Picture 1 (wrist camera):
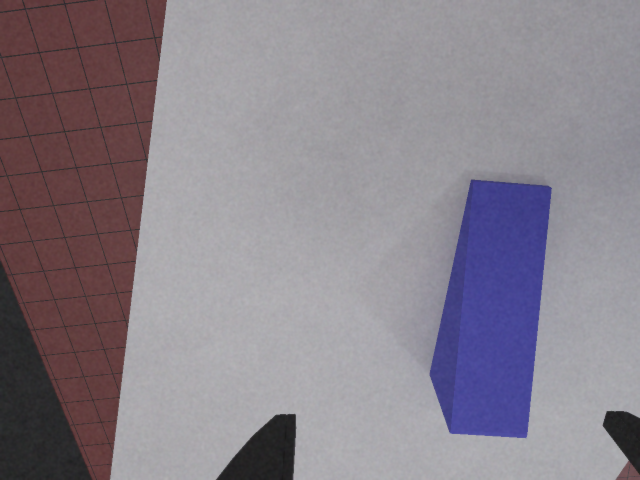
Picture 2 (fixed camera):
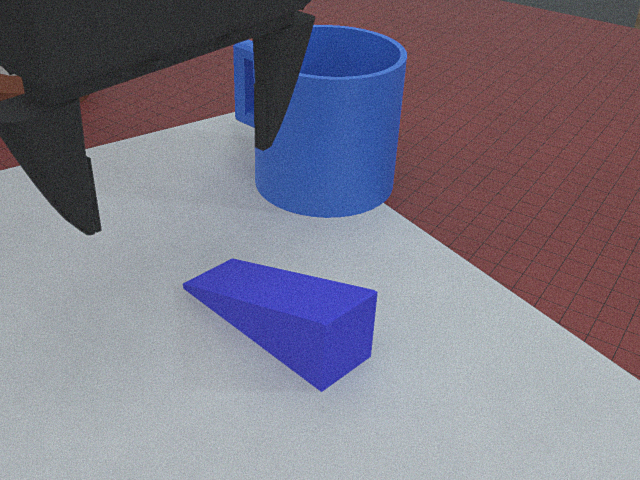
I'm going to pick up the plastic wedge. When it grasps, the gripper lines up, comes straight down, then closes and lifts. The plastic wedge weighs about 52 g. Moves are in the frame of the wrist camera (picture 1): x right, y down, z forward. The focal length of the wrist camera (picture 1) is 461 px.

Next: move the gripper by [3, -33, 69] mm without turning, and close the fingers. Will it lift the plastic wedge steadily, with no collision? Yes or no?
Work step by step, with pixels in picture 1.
Open fingertips: [313, 271] and [506, 270]
Their height above the table: 8 mm
Way in: a finger hits the plastic wedge at [514, 283].
Answer: No

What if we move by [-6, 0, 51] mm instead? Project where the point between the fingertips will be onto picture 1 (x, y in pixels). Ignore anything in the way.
[393, 364]

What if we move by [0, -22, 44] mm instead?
[414, 307]
